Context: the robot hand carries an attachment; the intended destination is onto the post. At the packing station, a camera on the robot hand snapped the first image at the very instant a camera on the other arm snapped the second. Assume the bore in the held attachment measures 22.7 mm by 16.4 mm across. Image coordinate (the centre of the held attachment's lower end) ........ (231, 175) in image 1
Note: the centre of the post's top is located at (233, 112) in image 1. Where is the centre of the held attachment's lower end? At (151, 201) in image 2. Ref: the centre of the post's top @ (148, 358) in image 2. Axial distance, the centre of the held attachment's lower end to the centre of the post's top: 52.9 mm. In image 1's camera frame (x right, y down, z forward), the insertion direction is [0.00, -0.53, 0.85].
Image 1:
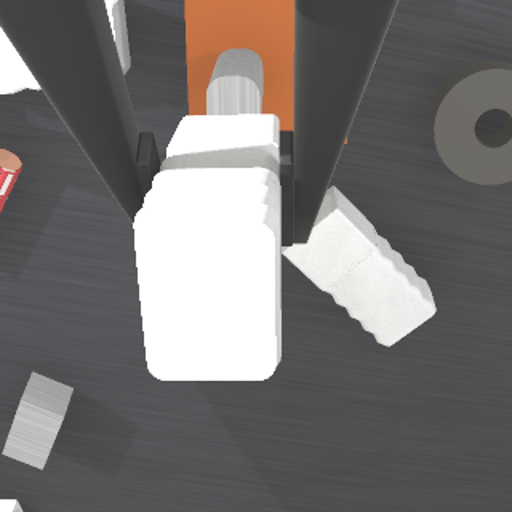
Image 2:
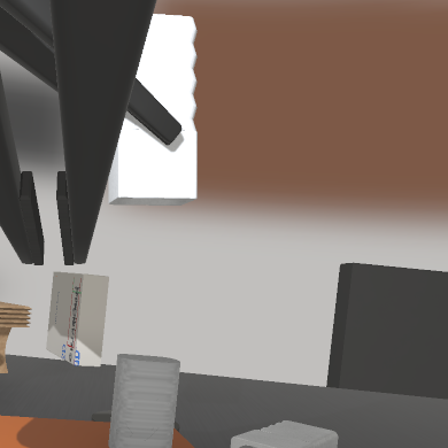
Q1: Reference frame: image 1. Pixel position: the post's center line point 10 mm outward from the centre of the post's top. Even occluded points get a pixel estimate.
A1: (230, 124)
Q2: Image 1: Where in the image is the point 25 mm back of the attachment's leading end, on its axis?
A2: (223, 218)
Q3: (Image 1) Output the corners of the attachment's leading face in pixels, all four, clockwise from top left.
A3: (181, 115), (279, 114), (280, 233), (187, 234)
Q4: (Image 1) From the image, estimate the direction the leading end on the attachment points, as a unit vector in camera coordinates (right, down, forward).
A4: [-0.01, -0.44, 0.90]
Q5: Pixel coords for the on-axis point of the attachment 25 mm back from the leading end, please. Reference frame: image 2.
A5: (151, 127)
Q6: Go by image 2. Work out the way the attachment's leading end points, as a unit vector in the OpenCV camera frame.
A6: [0.00, 1.00, 0.04]
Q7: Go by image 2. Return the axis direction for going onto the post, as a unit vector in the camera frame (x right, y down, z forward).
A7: [-0.10, 0.99, 0.03]
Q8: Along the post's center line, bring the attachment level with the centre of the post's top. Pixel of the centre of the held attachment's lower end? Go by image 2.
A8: (135, 356)
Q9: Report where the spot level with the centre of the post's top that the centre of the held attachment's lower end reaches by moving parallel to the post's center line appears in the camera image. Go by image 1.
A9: (244, 99)
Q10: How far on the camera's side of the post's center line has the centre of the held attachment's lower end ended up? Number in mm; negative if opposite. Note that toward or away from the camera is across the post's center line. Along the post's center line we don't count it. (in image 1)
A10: 4
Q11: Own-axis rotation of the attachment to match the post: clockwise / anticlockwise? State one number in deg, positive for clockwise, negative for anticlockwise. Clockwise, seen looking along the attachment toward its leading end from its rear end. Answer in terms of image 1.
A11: 0.6
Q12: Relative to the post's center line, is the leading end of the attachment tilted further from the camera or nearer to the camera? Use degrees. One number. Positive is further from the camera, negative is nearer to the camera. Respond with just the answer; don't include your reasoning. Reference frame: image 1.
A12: 5.8
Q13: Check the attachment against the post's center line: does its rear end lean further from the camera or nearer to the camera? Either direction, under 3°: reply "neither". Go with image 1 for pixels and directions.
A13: nearer
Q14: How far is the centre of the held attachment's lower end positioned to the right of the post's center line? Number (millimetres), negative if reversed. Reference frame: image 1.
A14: 2
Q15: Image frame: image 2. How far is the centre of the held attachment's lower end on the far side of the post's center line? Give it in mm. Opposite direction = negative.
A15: 2
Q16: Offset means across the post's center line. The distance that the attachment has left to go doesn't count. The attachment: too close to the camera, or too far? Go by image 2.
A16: Too far
